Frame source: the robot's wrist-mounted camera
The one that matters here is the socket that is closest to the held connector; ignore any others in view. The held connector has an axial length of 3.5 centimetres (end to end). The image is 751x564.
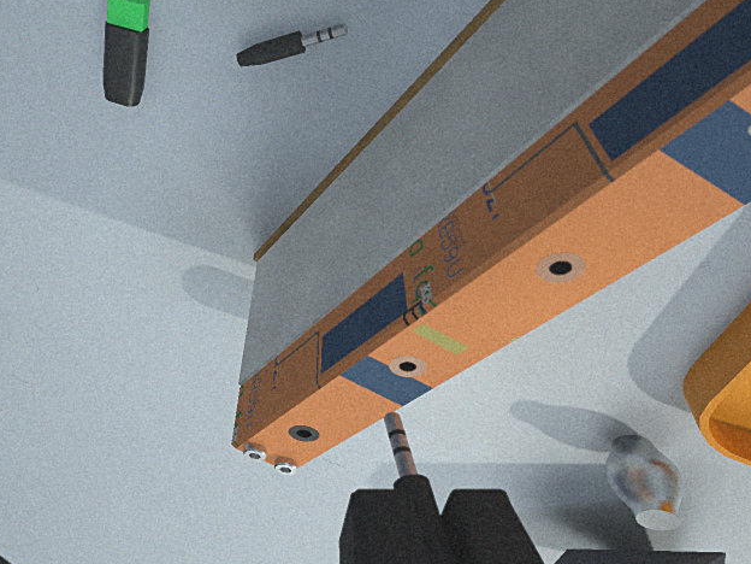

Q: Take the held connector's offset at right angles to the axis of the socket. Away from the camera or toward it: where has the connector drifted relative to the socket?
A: Toward it

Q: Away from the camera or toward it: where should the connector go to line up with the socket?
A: Away from it

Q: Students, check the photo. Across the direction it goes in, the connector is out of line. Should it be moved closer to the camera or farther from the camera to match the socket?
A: Farther

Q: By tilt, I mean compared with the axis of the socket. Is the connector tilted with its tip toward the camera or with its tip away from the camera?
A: It's tilted 3° with its tip away from the camera.

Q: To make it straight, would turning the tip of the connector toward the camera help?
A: Yes

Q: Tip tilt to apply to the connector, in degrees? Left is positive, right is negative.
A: -11°

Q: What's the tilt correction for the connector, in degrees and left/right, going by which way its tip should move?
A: 11° right

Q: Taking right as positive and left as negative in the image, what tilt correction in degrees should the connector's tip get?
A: 11°

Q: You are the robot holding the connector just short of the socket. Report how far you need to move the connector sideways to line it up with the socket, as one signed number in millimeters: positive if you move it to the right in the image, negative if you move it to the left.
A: +4.4 mm
